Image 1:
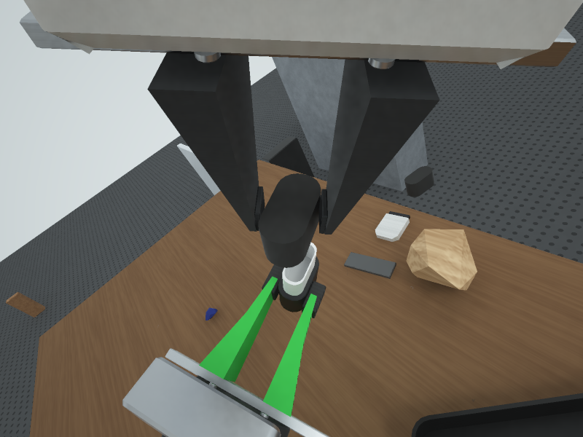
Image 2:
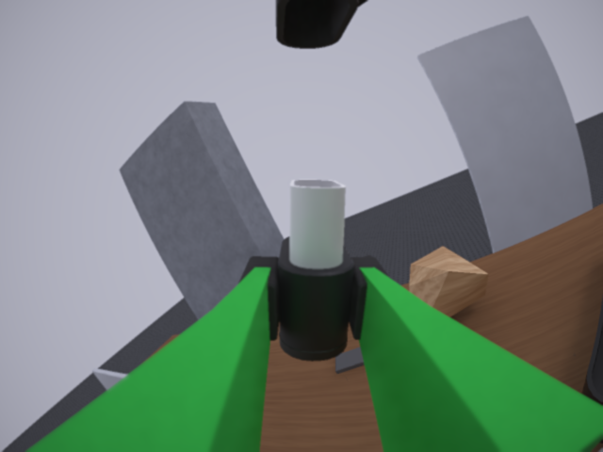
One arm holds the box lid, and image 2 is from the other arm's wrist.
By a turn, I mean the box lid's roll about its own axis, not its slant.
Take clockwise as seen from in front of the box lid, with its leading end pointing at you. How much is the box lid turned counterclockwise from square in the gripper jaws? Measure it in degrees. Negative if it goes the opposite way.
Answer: 18.2
